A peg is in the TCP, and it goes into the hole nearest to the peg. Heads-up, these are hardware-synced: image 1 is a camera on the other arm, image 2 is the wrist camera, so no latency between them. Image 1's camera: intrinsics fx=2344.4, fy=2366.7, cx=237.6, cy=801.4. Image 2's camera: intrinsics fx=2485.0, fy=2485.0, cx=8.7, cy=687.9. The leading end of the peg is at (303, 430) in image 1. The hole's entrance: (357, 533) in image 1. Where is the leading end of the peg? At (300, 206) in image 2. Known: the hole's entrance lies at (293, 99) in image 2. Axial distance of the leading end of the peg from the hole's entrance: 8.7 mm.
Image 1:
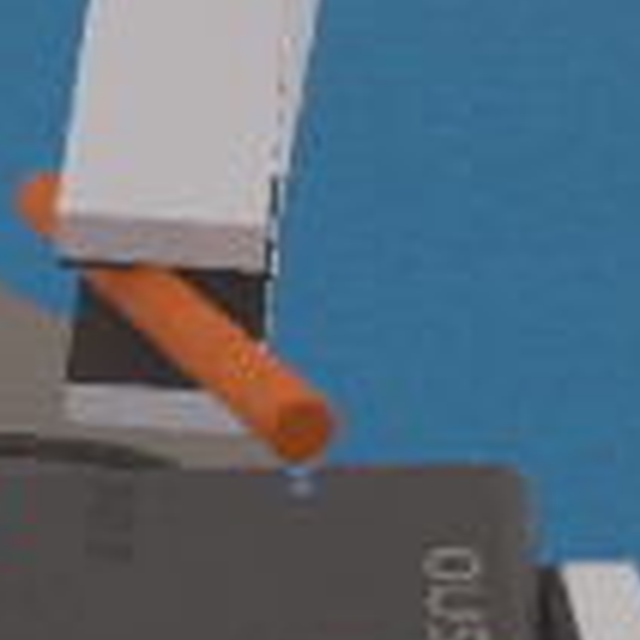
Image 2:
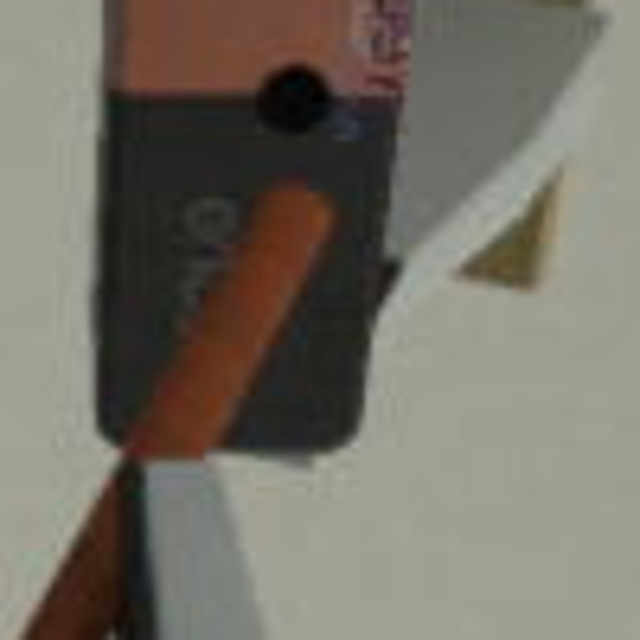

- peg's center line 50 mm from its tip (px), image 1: (77, 230)
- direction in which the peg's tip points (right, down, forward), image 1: [0.35, 0.45, -0.82]
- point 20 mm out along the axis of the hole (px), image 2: (322, 252)
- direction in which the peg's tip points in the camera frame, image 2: [0.43, -0.79, 0.44]
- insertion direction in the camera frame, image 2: [0.00, -0.64, 0.77]
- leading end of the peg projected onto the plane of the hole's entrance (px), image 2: (288, 142)
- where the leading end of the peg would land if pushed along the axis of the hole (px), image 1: (308, 534)
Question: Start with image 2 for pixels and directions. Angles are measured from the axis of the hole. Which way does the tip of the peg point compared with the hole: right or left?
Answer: Right
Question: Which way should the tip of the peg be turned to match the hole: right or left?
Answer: Left
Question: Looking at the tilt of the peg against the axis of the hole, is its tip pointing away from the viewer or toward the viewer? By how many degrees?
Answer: toward, 14°
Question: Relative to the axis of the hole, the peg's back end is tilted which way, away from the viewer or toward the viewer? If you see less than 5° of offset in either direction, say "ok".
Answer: away
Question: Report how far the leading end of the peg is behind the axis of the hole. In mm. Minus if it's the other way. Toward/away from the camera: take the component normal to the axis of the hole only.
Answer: 3
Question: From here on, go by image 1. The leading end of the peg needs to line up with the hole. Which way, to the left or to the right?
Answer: right
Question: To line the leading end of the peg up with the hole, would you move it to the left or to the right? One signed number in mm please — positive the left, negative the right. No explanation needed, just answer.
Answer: -3
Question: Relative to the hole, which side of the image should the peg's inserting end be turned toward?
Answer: Left
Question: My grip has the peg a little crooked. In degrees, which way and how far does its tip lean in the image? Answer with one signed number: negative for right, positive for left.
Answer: -21°
